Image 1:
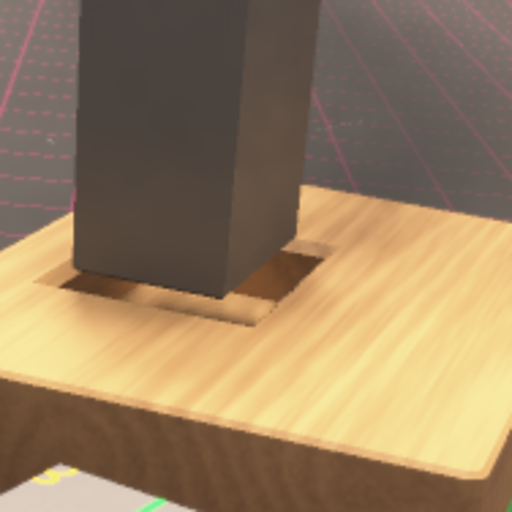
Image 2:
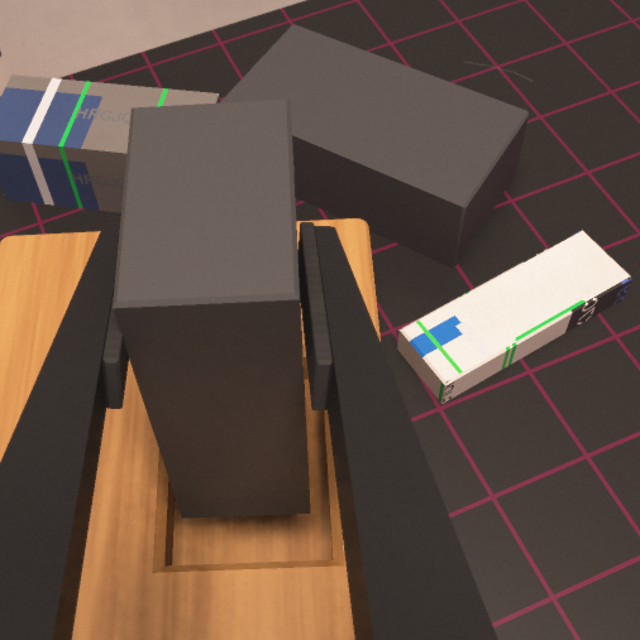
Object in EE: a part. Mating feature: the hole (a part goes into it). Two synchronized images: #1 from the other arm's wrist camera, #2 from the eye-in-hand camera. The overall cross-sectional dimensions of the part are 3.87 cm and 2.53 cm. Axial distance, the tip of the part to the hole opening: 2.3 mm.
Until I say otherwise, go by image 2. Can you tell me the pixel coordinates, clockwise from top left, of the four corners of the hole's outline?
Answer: (172, 358), (320, 352), (333, 556), (163, 562)
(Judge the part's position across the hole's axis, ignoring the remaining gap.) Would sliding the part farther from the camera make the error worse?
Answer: Yes
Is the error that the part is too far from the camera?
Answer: Yes
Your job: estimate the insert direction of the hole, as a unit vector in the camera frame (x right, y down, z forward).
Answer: [0.06, 0.59, 0.81]
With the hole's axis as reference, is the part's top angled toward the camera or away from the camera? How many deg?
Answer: 0 deg
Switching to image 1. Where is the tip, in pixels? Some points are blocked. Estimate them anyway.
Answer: (189, 255)
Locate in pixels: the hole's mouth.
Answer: (196, 263)
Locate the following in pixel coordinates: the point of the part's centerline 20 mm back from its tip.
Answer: (198, 132)
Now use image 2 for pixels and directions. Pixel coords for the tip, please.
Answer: (246, 429)
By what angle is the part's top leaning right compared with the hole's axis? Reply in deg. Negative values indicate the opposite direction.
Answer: 0
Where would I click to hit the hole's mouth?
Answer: (247, 450)
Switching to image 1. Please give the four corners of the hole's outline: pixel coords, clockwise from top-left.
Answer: (48, 281), (154, 214), (326, 247), (245, 321)
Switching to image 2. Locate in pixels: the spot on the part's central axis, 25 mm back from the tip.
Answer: (236, 367)
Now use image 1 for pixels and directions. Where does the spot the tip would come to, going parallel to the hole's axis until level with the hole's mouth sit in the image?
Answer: (188, 269)
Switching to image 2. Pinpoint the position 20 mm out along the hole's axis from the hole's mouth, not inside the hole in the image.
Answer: (239, 404)
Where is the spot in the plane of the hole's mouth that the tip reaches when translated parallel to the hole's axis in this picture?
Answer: (246, 434)
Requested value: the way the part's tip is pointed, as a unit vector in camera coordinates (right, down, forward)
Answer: [0.06, 0.59, 0.81]
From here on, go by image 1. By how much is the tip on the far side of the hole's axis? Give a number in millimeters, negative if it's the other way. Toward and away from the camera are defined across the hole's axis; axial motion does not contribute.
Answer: -3.5
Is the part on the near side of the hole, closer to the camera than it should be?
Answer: Yes
